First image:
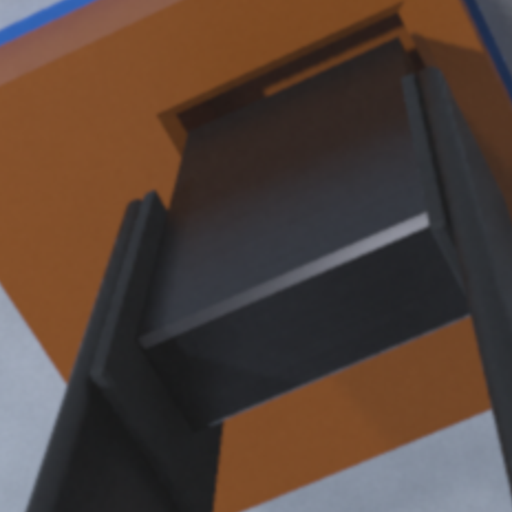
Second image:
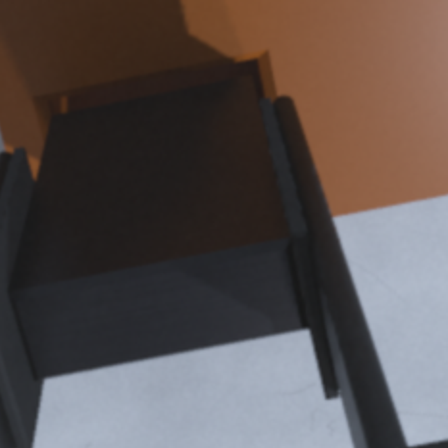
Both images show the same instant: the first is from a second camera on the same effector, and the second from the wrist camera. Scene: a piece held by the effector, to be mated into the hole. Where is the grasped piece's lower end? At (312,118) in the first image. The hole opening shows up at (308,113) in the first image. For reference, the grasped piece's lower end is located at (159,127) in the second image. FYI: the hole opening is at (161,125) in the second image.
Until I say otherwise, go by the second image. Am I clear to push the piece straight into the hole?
Yes. It's lined up and straight, so guide it straight in.
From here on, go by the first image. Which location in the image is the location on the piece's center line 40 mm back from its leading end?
(310,276)
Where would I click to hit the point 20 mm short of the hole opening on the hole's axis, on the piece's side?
(307,179)
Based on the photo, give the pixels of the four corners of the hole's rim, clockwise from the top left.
(173,120), (399,16), (444,106), (223,205)
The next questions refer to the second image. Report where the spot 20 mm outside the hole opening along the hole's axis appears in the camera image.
(162,185)
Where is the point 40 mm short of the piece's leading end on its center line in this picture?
(159,267)
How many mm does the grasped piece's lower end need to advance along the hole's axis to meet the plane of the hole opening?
1.4 mm
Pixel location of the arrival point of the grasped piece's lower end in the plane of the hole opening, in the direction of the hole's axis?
(159,123)
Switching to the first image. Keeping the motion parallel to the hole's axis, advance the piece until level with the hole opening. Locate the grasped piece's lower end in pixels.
(312,114)
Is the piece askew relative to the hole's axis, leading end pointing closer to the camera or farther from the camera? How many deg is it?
0 degrees
